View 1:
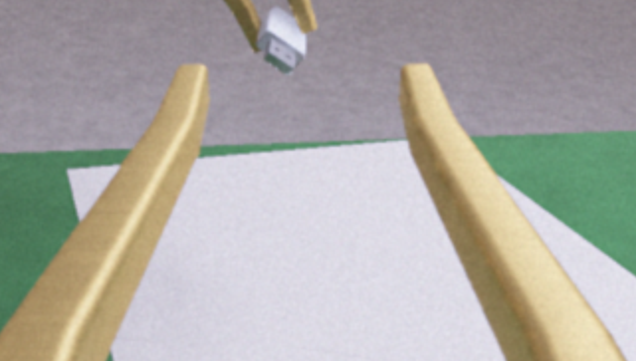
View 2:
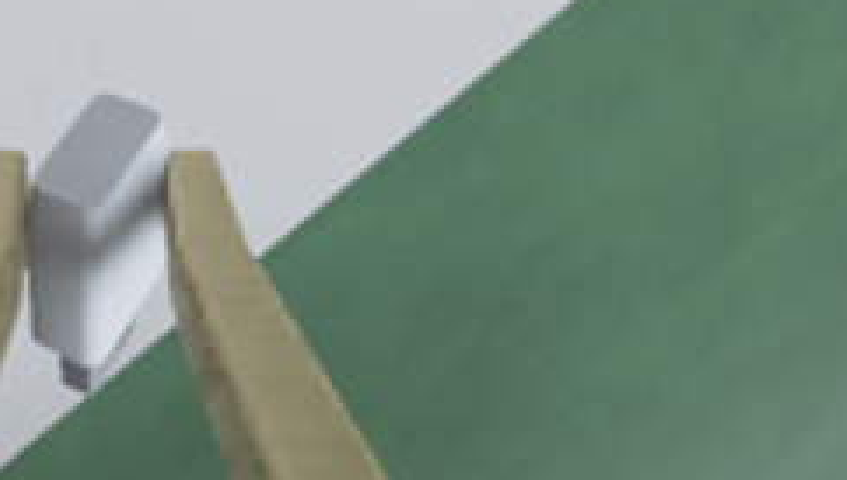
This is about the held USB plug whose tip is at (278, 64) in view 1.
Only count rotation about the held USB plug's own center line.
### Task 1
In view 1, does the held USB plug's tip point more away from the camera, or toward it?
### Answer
toward
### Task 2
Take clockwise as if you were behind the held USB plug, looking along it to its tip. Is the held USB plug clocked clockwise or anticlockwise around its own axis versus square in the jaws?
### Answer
clockwise
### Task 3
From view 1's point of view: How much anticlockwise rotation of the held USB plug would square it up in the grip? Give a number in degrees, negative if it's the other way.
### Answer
-29
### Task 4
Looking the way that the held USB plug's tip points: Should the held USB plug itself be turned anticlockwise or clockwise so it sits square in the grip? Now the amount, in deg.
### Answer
anticlockwise, 29°
